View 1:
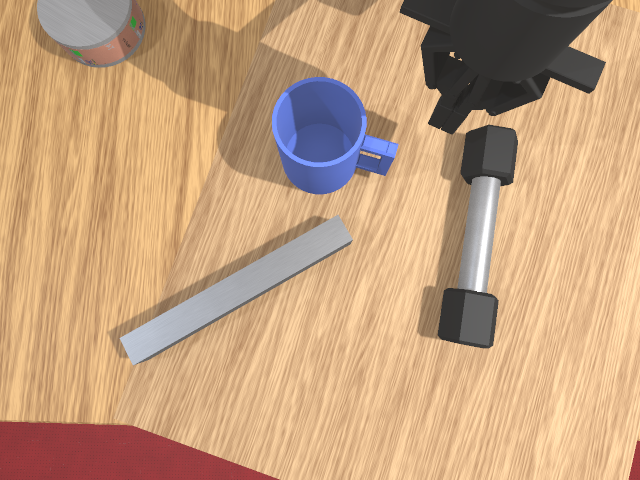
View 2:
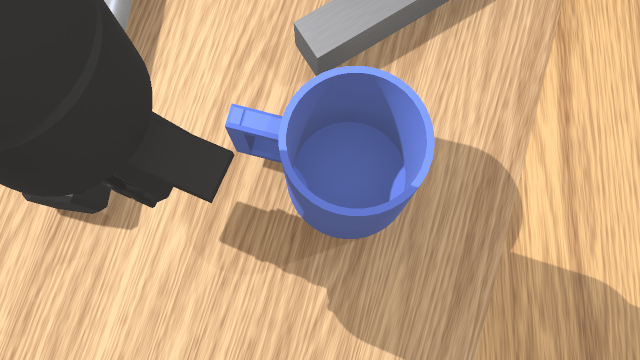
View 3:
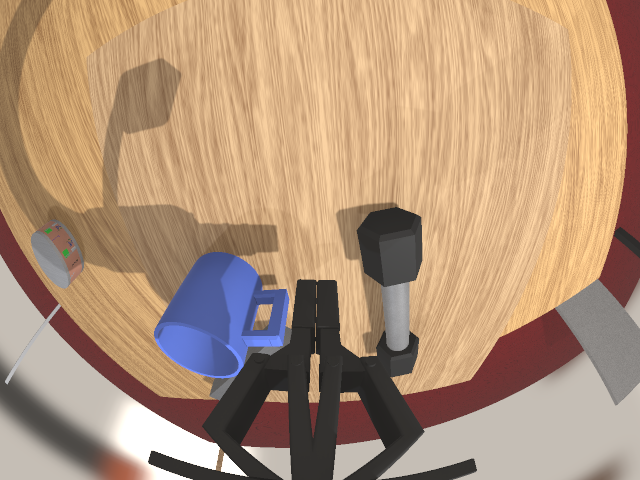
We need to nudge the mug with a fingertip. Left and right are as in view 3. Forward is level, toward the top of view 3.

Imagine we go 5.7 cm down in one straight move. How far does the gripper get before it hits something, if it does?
All the way
